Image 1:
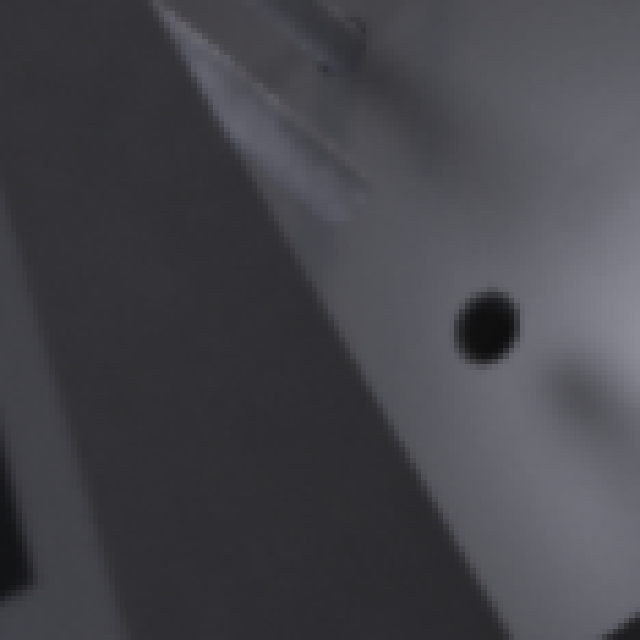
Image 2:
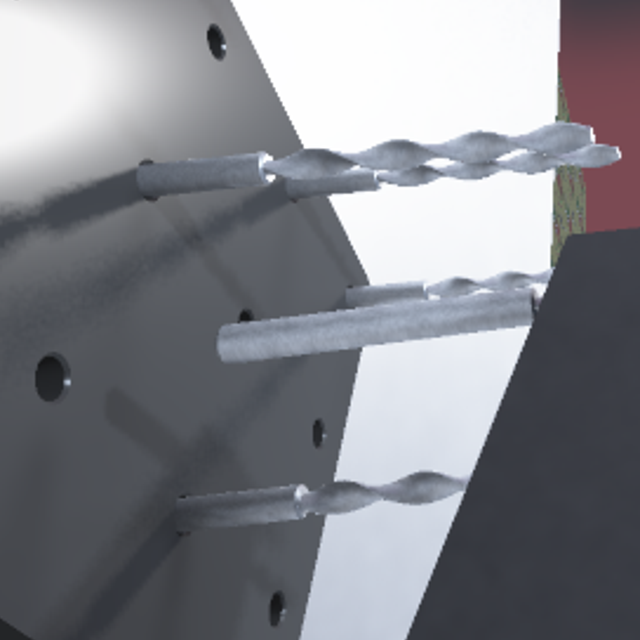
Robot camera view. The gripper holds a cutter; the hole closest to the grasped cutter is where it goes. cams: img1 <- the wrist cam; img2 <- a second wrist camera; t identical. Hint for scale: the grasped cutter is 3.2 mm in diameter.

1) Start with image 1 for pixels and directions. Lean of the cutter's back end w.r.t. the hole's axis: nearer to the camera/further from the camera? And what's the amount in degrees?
1° further
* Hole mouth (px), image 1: [486, 327]
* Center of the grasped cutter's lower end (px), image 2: [223, 344]
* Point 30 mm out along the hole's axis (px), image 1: [150, 72]
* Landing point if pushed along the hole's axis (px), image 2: [65, 362]
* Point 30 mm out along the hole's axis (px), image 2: [425, 337]
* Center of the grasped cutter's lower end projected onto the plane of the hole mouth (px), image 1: [478, 297]
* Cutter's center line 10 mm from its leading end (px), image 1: [233, 105]
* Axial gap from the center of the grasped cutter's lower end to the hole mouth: 12.9 mm
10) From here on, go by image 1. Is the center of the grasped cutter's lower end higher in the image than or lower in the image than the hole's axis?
Higher
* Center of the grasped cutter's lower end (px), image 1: [347, 196]
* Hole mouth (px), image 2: [53, 378]
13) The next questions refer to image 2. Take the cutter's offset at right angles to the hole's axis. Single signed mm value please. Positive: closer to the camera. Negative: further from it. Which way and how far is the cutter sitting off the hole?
-1.5
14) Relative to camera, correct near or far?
Near
